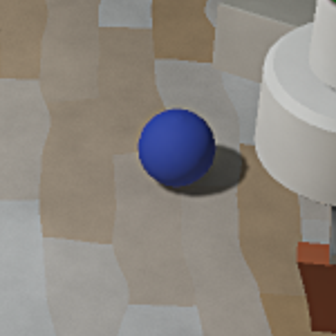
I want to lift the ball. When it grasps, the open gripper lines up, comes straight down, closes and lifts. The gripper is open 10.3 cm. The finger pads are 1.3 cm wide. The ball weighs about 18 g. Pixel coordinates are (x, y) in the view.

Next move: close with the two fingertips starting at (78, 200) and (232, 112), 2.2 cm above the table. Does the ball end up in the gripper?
Yes.
